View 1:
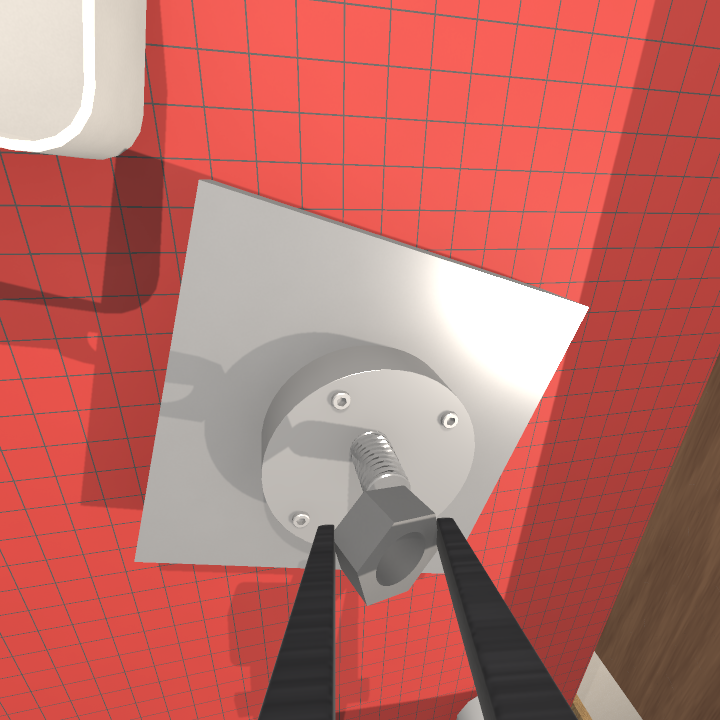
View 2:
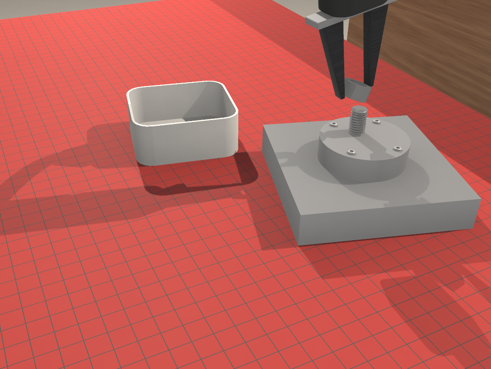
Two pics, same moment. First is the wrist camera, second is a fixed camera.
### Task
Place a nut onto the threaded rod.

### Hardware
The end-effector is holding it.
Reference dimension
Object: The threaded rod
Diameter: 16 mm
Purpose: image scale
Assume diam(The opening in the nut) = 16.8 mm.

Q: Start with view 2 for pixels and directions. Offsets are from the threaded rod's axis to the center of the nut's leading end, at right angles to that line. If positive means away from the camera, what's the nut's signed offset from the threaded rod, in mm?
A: -4.5 mm
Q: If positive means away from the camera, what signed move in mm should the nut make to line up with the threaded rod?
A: +4.5 mm
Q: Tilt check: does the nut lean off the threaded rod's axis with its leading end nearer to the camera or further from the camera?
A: nearer
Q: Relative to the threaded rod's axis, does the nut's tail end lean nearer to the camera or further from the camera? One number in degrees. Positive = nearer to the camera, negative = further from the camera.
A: -14
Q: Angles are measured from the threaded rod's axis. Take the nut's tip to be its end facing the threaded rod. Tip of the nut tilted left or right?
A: Left
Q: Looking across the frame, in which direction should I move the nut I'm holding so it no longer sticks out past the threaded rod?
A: To the right.
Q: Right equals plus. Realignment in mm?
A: 7.8 mm
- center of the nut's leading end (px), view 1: (372, 525)
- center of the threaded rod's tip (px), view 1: (388, 493)
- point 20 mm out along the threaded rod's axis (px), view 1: (408, 542)
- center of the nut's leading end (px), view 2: (352, 96)
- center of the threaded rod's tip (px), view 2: (359, 108)
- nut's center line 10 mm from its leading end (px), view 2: (356, 86)
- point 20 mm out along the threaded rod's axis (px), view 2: (362, 89)
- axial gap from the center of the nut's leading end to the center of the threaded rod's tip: 0.0134 m
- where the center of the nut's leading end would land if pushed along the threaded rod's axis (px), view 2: (350, 109)
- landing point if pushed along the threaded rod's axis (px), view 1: (362, 493)
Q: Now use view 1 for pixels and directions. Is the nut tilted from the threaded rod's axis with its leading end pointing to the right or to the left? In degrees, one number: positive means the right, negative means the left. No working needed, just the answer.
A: -20
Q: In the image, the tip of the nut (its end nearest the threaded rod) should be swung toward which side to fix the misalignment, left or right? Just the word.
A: right
